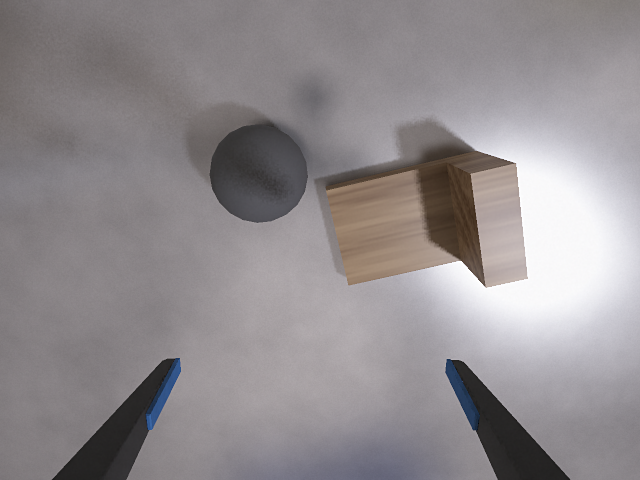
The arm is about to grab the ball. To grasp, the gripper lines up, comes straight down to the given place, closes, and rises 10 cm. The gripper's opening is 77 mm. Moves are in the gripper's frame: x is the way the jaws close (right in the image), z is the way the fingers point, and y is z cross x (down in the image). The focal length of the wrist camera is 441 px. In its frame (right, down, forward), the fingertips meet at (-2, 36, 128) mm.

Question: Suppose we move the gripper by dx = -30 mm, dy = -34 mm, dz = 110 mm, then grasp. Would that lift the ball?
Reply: Yes.
